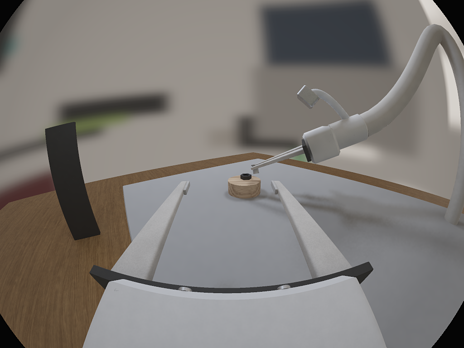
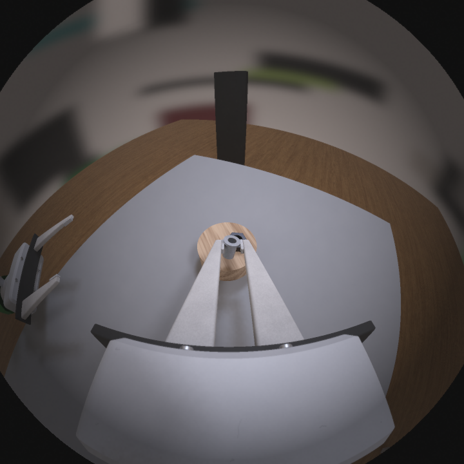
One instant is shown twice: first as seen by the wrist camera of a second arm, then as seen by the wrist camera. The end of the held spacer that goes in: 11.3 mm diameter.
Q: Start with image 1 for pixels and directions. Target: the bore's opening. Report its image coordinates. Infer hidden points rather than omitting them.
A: (245, 174)

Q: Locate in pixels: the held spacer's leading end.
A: (256, 173)

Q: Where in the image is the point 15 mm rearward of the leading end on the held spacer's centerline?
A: (254, 165)

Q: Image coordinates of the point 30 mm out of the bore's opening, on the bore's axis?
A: (245, 160)

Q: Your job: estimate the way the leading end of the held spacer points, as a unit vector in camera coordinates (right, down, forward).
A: [0.16, 0.99, -0.01]

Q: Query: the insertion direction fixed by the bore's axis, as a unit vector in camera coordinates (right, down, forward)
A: [0.03, 0.96, 0.28]

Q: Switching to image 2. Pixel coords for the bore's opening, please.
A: (236, 239)

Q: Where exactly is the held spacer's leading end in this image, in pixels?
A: (228, 255)

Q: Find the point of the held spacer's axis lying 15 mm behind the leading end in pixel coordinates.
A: (231, 243)

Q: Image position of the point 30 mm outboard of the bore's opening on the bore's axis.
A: (237, 219)

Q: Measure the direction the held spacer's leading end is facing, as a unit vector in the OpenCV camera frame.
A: [-0.20, 0.80, 0.56]

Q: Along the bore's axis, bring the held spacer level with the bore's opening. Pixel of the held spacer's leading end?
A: (228, 259)

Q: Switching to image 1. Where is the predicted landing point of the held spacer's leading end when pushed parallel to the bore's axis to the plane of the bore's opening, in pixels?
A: (256, 177)

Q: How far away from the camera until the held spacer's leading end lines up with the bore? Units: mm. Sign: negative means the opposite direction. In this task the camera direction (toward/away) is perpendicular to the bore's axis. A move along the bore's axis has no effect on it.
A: +15.5

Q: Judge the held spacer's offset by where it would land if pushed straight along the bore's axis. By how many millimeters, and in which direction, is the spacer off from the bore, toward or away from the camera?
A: 15.5 mm toward the camera

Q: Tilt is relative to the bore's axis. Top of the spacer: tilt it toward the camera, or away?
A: Toward

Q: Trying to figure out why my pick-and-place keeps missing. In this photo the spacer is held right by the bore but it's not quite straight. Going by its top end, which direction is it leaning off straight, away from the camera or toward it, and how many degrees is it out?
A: Away from the camera, 15.8°

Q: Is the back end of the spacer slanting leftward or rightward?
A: It slants leftward.

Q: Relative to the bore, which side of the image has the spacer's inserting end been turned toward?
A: Right

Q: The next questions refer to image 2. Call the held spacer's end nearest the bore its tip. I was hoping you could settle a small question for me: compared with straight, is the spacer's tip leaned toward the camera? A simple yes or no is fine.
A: Yes

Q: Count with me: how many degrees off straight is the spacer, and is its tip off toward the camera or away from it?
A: 14.9 degrees, toward the camera.
